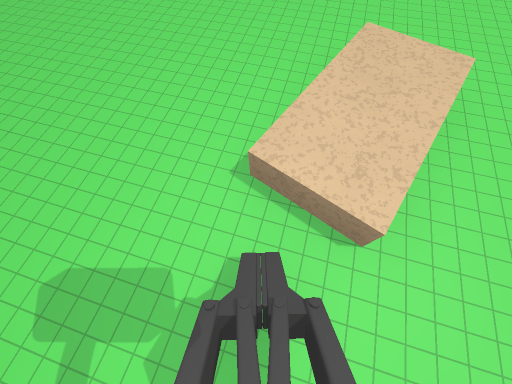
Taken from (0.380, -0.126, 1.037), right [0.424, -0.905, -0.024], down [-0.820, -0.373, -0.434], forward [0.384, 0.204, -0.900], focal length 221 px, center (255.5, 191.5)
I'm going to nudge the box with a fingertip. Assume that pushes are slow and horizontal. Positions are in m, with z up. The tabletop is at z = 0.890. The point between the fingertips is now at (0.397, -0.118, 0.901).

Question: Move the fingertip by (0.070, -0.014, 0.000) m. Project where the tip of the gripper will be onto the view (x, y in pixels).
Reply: (320, 178)

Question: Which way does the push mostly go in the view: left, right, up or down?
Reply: up

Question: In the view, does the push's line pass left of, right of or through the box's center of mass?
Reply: Through it

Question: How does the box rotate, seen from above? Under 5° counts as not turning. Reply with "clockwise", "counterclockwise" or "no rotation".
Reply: no rotation

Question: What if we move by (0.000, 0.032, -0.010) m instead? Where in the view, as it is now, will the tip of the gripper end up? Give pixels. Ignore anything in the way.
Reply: (216, 244)

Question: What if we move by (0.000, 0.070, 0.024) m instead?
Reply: (146, 202)

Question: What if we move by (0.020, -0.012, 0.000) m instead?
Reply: (291, 240)
